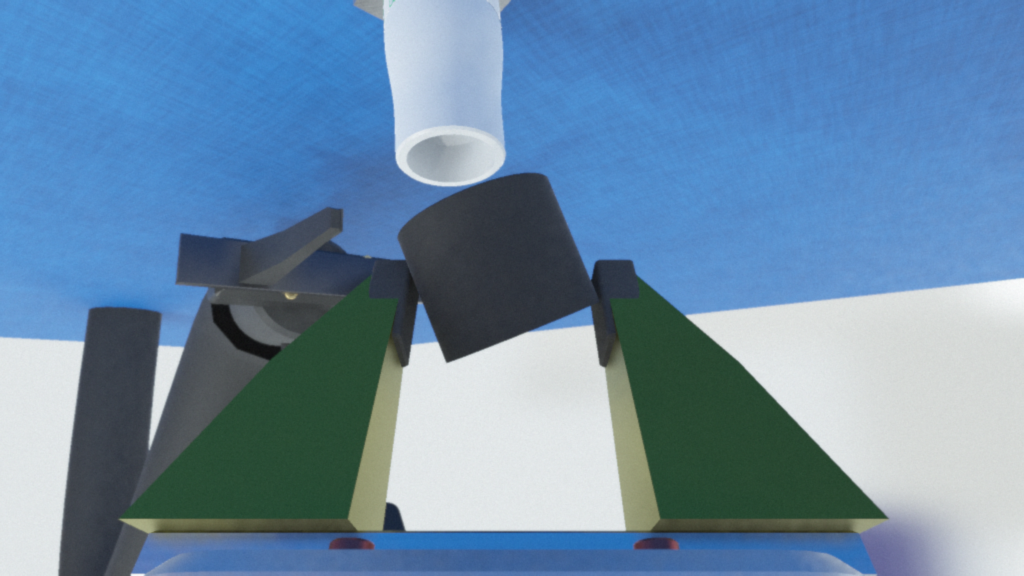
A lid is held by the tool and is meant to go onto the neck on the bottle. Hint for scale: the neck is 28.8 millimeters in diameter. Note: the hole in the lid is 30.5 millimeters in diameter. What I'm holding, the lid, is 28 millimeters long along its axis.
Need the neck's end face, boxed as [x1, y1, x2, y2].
[398, 129, 503, 185]
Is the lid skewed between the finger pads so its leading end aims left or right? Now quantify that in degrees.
Left, 21.9°
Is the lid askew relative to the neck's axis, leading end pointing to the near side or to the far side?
Near side
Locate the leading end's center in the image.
[473, 210]
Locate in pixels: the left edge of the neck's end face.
[399, 163]
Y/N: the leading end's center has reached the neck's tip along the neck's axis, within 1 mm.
No
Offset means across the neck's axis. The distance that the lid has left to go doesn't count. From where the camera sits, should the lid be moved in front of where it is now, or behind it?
behind
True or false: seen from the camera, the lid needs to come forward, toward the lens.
False
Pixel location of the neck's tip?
[451, 160]
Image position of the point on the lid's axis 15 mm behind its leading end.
[499, 276]
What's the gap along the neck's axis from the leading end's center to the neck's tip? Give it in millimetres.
24.3 mm
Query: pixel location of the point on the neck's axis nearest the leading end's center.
[456, 246]
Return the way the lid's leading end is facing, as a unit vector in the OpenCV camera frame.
[-0.37, -0.93, 0.07]
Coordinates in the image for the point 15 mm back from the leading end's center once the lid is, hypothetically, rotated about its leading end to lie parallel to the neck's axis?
[478, 278]
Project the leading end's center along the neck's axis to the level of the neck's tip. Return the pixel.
[466, 112]
